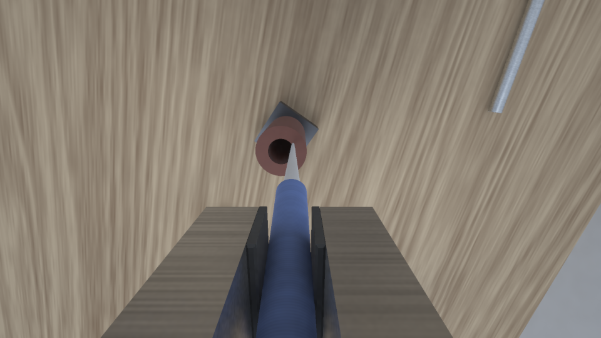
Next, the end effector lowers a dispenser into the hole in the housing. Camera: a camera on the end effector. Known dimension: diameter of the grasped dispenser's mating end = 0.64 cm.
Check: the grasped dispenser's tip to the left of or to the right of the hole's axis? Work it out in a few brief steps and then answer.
Tip at (293, 144), hole at (281, 151)
Gap along the axis ≈ 0.2 mm
Pushed straight in, it lands at (293, 144)
Its miss has a component of 12.1 px right
Scale that way ≈ 2.08 px/mm
Offset = 12.1 / 2.08 = 5.8 mm
Answer: right

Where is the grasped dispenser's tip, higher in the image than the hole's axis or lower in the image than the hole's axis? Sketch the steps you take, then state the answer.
Tip at (293, 144), hole at (281, 151)
Gap along the axis ≈ 0.2 mm
Pushed straight in, it lands at (293, 144)
Its miss has a component of 7.5 px toward the top of the picture
Scale that way ≈ 2.03 px/mm
Offset = 7.5 / 2.03 = 3.7 mm
Answer: higher

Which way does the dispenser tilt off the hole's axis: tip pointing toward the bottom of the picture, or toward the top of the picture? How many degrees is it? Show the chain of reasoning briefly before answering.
Tip at (293, 144)
50 mm back along its center line: (291, 201)
If it were straight, that would be at (288, 178)
The difference has a component of 23.7 px toward the bottom of the picture
At about 3.11 px/mm, that's 23.7 / 3.11 = 7.6 mm
Its rear end leans asin(7.6 / 50) = 9° that way, so its tip points toward the top of the picture
Answer: up, 9°

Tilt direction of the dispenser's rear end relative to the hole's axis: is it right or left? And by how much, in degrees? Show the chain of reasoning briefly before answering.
Tip at (293, 144)
50 mm back along its center line: (291, 201)
If it were straight, that would be at (288, 178)
The difference has a component of 2.3 px right
At about 3.34 px/mm, that's 2.3 / 3.34 = 0.7 mm
Its rear end leans asin(0.7 / 50) = 1° that way, so its tip points left
Answer: right, 1°
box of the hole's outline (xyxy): [268, 138, 294, 164]
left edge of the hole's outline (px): (267, 151)
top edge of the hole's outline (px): (280, 138)
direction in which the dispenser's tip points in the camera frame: [-0.01, -0.43, 0.90]
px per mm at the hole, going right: 2.1
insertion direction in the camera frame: [0.00, -0.29, 0.96]
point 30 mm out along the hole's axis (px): (275, 169)
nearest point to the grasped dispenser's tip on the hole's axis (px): (281, 151)
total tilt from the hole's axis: 9°
